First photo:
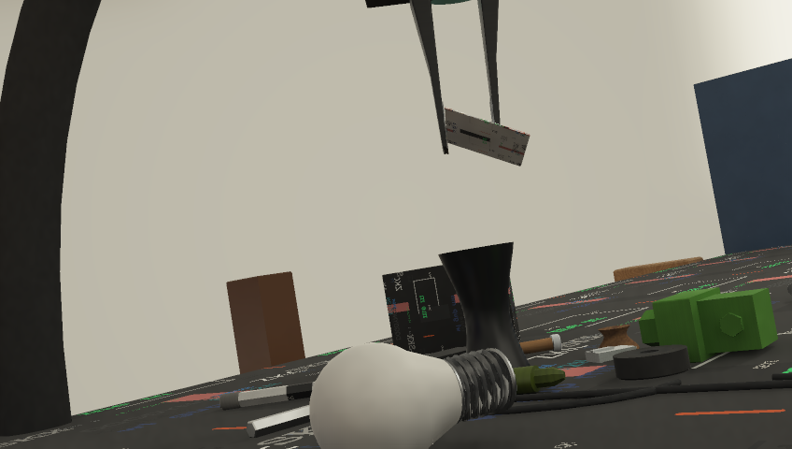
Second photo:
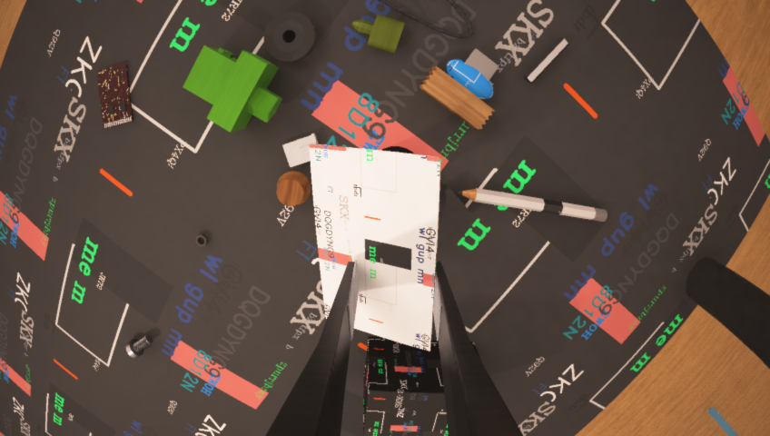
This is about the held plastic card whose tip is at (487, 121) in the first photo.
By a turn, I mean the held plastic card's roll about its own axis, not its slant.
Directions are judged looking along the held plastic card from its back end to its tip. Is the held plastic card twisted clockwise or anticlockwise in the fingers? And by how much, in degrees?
Anticlockwise, 25°

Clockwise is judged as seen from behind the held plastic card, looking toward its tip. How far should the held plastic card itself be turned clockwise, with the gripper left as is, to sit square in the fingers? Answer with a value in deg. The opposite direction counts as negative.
25

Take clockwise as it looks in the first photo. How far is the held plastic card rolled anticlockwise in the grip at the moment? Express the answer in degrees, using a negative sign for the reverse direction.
-25
